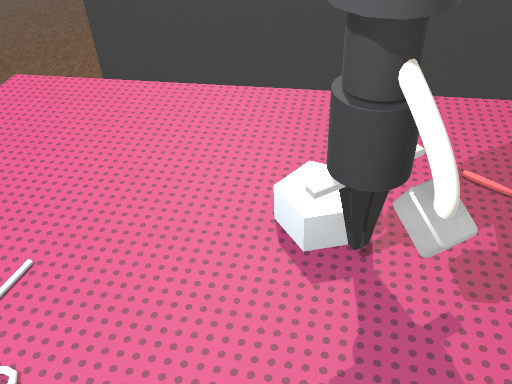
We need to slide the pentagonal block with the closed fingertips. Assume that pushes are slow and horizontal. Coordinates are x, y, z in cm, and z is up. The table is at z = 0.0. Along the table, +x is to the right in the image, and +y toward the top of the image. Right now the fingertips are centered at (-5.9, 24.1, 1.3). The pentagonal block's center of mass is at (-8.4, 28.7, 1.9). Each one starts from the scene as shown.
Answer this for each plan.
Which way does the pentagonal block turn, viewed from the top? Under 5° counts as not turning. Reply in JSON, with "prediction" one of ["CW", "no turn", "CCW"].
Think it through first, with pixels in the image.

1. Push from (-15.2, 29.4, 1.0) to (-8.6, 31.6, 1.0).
Center of mass: (321, 204)
Path: (245, 210) to (315, 192)
Looking along the push, its line passes 2.8 cm left of the center of mass.
Pushing on the left turns it clockwise.
Answer: {"prediction": "CW"}

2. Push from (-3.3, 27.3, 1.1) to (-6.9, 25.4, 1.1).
Center of mass: (321, 204)
Path: (381, 220) to (343, 236)
Looking along the push, its line passes 3.6 cm left of the center of mass.
Pushing on the left turns it clockwise.
Answer: {"prediction": "CW"}

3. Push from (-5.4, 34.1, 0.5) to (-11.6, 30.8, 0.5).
Center of mass: (321, 204)
Path: (345, 179) to (284, 202)
Looking along the push, its line passes 3.4 cm right of the center of mass.
Pushing on the right turns it counterclockwise.
Answer: {"prediction": "CCW"}

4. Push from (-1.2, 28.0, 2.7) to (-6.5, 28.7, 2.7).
Center of mass: (321, 204)
Path: (406, 200) to (343, 197)
Looking along the push, its line passes 0.3 cm right of the center of mass.
That leaves almost no lever to turn it.
Answer: {"prediction": "no turn"}

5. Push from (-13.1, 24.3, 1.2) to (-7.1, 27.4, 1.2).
Center of mass: (321, 204)
Path: (270, 247) to (338, 220)
Looking along the push, its line passes 1.8 cm right of the center of mass.
Pushing on the right turns it counterclockwise.
Answer: {"prediction": "CCW"}
